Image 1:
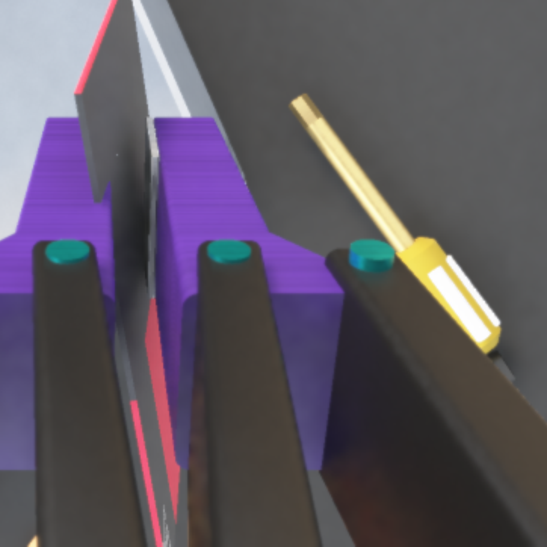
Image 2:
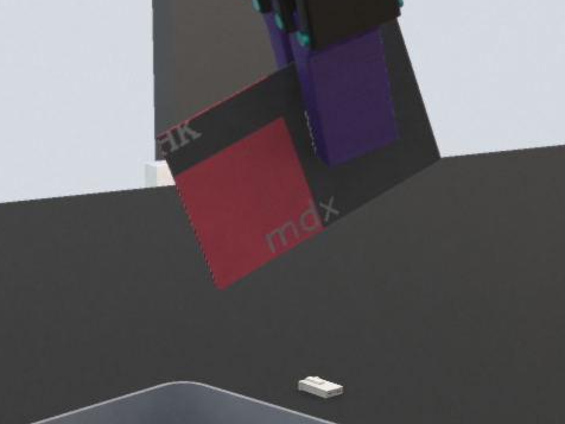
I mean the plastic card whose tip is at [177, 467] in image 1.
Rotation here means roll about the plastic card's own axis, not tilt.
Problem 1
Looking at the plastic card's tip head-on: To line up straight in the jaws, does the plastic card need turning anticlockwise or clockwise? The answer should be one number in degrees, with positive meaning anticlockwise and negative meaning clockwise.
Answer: -8
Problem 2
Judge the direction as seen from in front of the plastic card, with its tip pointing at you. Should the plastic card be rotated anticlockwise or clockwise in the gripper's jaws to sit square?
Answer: Clockwise
